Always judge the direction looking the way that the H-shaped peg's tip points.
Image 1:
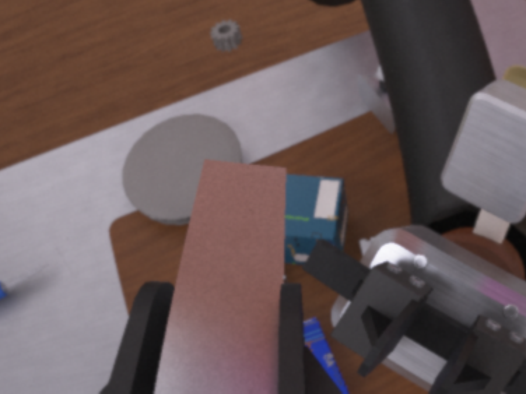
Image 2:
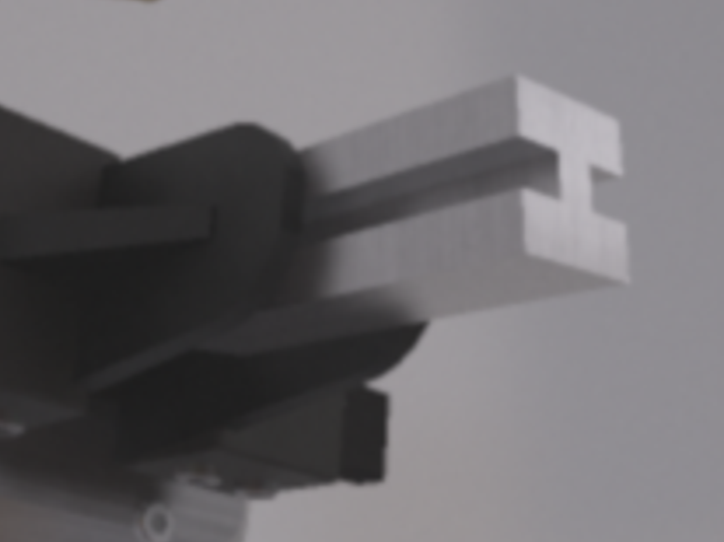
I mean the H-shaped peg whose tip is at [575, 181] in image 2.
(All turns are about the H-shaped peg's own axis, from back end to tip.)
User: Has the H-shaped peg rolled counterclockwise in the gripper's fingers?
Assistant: no
